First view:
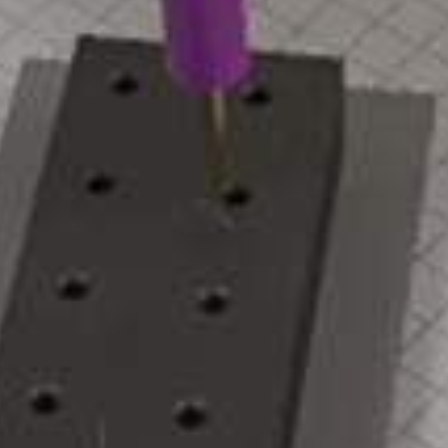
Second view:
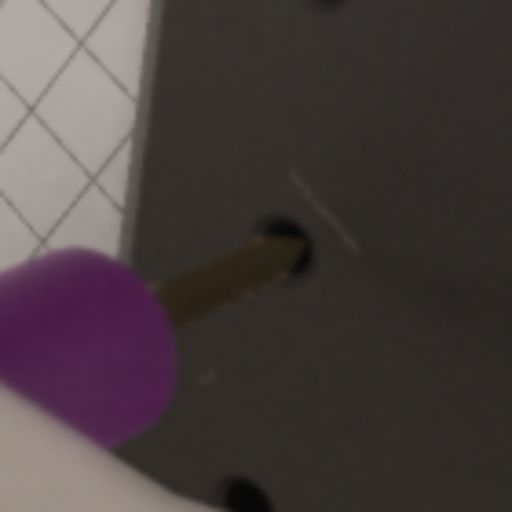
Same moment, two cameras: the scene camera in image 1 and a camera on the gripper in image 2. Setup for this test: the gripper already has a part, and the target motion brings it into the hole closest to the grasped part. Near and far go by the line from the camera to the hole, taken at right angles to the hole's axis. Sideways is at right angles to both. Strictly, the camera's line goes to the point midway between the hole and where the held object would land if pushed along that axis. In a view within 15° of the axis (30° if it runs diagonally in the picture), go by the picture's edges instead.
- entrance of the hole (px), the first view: (236, 194)
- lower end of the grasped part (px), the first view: (220, 195)
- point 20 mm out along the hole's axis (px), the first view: (230, 86)
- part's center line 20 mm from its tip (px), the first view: (210, 85)
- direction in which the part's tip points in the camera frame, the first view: [0.02, 0.67, 0.74]
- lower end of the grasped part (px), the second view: (302, 243)
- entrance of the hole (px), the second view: (281, 250)
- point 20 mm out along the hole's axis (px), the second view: (103, 322)
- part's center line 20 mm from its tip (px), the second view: (131, 323)
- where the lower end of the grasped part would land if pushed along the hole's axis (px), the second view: (310, 240)
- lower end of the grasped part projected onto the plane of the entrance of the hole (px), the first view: (220, 200)
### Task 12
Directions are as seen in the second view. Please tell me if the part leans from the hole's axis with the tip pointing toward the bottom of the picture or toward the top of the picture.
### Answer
up
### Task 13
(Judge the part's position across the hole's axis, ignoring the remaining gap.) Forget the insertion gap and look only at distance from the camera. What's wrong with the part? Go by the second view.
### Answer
Too close to the camera.
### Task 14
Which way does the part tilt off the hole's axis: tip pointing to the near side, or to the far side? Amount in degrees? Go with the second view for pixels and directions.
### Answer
1 deg to the far side
